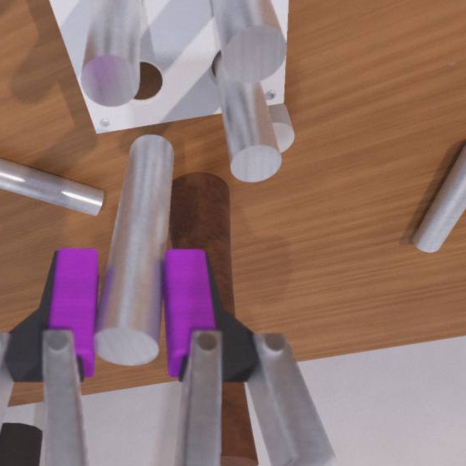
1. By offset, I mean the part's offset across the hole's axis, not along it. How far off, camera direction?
1.6 mm too far from the camera.
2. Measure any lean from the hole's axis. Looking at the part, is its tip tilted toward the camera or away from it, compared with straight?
away
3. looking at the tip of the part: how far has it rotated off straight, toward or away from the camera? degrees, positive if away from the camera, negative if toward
+8°
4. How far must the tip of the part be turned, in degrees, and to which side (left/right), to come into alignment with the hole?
5 degrees, left
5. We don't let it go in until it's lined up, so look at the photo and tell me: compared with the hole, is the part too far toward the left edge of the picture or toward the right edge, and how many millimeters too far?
Toward the right edge, 4.4 mm
